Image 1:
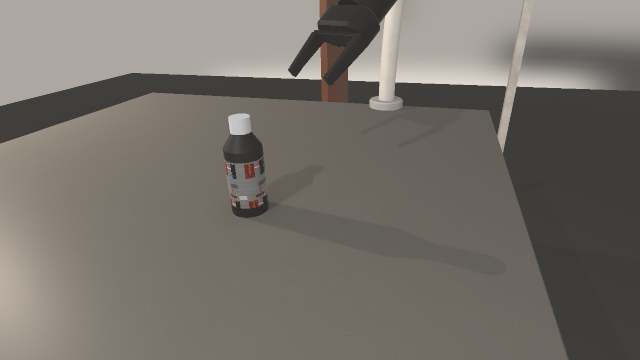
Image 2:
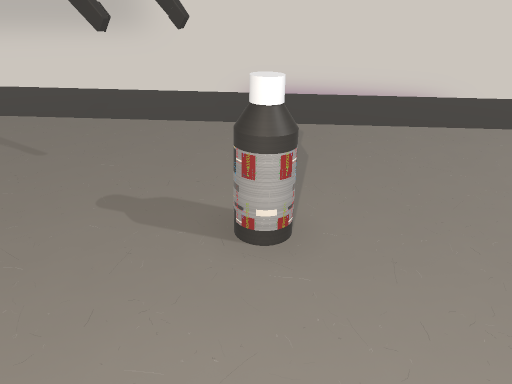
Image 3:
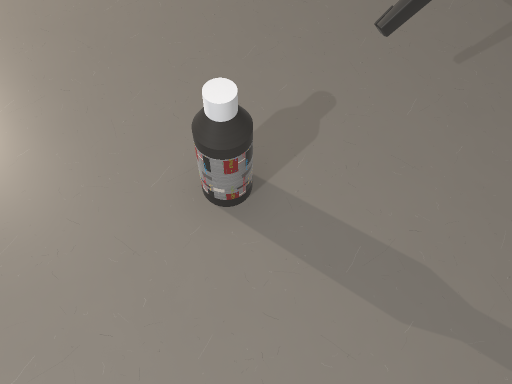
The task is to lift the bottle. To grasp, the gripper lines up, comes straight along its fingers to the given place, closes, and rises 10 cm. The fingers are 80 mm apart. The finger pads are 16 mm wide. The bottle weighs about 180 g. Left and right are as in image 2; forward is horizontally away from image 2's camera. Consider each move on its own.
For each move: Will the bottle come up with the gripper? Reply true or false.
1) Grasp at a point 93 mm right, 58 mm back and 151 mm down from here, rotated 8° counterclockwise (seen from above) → true
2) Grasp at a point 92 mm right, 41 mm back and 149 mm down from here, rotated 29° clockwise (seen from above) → false
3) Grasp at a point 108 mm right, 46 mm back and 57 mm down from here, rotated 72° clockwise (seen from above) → false
